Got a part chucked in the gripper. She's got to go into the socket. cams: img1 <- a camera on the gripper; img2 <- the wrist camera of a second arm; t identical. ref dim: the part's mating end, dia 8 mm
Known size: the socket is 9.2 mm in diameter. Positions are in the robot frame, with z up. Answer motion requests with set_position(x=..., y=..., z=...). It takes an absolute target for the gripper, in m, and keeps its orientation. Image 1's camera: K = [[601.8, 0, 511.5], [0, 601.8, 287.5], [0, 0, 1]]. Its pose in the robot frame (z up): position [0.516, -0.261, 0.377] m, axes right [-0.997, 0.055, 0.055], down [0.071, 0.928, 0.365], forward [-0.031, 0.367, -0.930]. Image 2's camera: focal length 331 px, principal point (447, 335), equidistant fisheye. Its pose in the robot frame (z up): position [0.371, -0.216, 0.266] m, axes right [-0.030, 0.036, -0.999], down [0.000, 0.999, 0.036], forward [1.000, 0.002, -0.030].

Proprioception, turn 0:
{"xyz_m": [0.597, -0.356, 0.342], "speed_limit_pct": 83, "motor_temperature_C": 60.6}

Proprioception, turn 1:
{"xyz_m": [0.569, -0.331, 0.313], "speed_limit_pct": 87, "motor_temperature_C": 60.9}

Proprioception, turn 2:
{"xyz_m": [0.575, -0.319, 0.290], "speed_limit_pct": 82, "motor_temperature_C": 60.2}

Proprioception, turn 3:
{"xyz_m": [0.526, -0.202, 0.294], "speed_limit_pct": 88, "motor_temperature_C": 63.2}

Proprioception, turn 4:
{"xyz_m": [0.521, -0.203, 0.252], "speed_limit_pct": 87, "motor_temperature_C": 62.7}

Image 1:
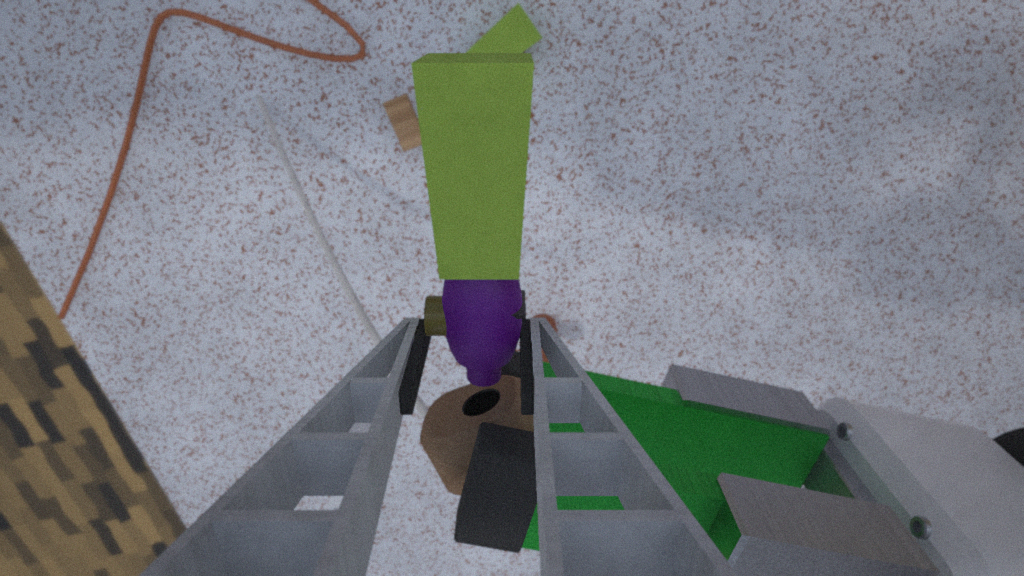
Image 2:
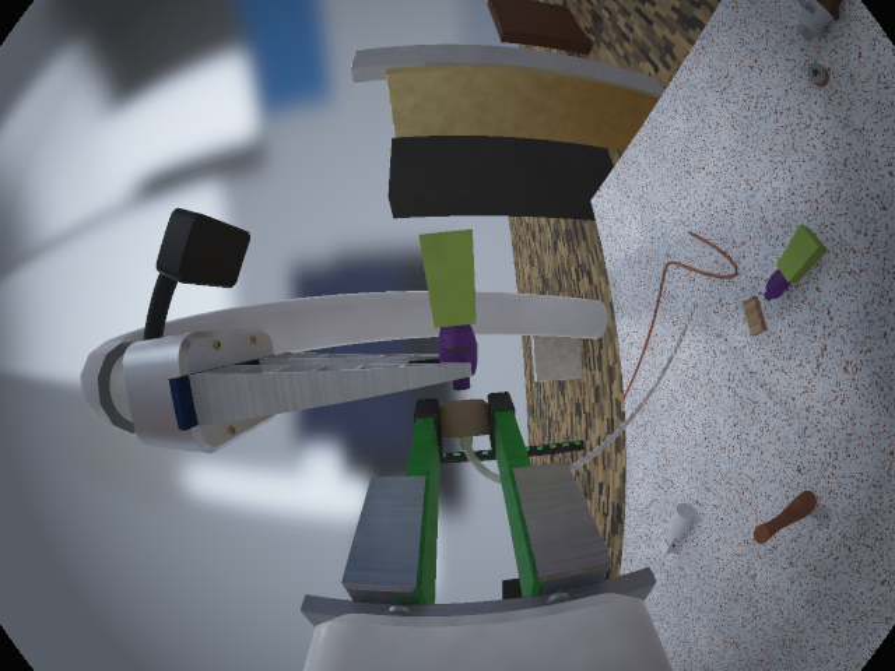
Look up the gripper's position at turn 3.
[0.526, -0.202, 0.294]
